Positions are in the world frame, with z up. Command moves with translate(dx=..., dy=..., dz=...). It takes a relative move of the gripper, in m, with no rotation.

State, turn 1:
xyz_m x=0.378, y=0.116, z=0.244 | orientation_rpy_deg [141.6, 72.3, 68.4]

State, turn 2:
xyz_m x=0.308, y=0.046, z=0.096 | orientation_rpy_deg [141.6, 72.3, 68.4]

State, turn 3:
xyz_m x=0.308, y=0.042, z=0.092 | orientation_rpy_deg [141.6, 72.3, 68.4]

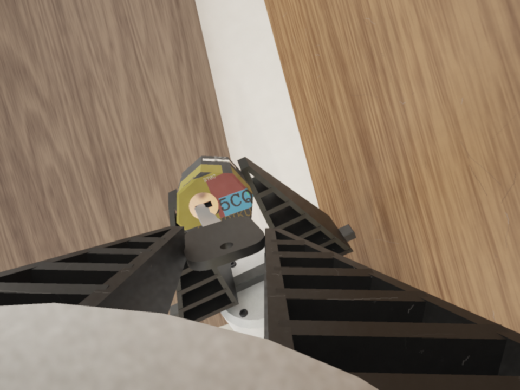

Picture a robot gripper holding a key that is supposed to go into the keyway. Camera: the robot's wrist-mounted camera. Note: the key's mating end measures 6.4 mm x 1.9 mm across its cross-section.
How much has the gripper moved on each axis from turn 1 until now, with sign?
x=-0.070, y=-0.074, z=-0.152
